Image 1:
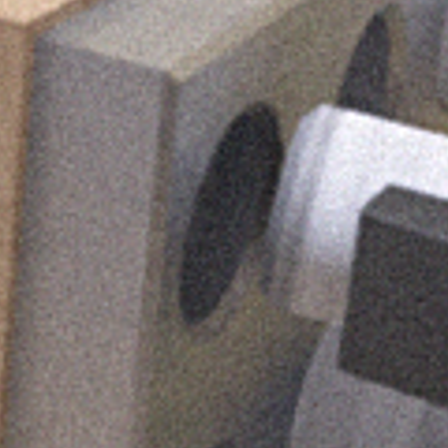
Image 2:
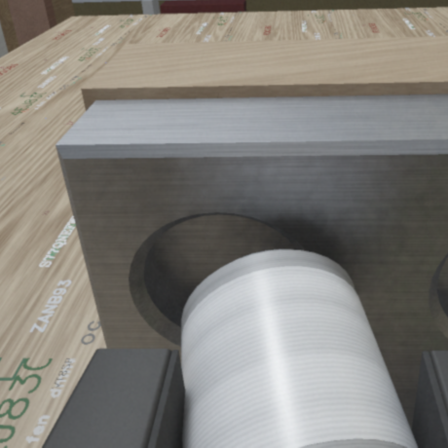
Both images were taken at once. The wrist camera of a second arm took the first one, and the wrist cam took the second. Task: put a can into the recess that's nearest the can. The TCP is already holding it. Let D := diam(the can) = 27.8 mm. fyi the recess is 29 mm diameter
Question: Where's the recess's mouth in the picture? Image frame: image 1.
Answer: (233, 222)
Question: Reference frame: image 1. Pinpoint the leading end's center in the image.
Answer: (282, 201)
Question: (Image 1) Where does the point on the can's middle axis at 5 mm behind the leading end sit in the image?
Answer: (319, 211)
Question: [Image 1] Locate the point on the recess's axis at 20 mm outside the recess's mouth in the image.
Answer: (376, 261)
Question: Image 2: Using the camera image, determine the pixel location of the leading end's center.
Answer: (268, 303)
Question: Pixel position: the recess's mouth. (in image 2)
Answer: (224, 291)
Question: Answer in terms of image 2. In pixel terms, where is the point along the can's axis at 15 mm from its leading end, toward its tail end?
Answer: (287, 397)
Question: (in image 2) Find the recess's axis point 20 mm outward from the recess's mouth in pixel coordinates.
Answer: (205, 408)
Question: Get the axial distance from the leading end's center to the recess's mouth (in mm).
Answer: 4 mm
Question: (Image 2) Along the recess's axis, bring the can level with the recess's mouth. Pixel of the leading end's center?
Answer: (269, 285)
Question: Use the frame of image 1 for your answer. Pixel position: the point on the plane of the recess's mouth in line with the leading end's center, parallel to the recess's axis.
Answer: (257, 194)
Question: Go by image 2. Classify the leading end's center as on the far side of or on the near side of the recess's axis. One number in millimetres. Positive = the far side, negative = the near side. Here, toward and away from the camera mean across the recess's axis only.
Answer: -2
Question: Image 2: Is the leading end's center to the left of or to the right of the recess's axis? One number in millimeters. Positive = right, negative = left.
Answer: 7
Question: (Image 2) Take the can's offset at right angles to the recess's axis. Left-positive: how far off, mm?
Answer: -7 mm
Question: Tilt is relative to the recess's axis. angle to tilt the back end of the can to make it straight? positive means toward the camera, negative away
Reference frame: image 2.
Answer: +4°
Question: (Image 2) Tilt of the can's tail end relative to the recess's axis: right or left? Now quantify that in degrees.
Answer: right, 12°
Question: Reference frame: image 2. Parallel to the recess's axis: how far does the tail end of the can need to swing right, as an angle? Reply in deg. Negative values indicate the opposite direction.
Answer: -12
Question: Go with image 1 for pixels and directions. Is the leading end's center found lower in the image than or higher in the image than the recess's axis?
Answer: higher
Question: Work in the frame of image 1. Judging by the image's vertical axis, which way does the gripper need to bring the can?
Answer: Down
